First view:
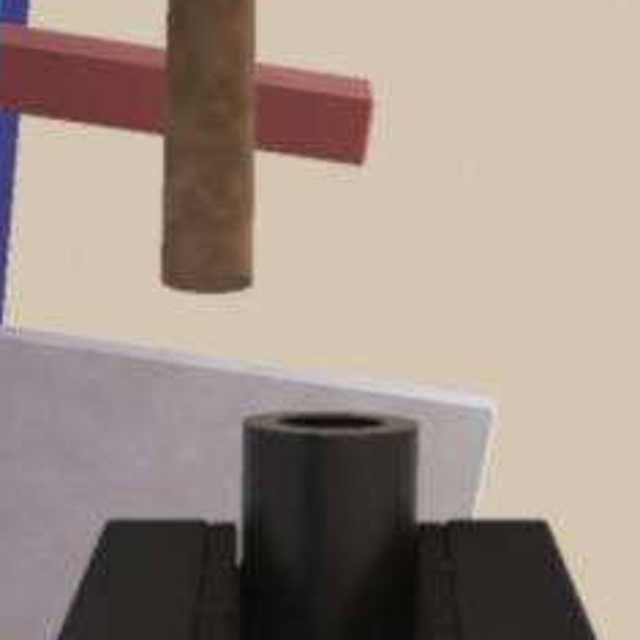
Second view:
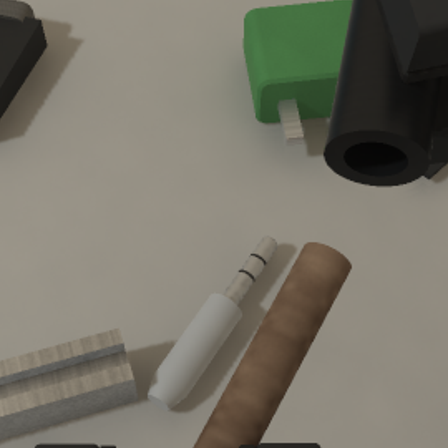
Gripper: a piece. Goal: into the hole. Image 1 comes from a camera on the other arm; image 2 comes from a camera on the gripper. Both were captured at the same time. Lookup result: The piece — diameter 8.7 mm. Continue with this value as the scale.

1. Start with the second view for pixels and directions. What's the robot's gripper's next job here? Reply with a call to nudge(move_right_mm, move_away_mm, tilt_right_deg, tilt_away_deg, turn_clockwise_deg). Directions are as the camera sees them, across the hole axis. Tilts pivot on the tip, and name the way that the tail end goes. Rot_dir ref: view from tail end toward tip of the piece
nudge(4.9, -11.6, 17, 0, 0)
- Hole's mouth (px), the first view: [331, 421]
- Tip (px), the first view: [207, 282]
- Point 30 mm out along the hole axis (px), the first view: [338, 89]
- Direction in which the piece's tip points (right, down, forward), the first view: [0.00, 0.98, -0.21]
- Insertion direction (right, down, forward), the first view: [-0.02, 1.00, 0.08]
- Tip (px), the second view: [327, 257]
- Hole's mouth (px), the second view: [375, 159]
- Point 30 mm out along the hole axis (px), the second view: [345, 339]
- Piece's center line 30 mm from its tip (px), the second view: [242, 414]
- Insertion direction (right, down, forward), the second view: [0.21, -0.93, 0.31]
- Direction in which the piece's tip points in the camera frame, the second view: [0.48, -0.84, 0.24]
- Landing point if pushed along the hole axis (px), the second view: [339, 191]
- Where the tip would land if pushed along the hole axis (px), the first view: [205, 413]
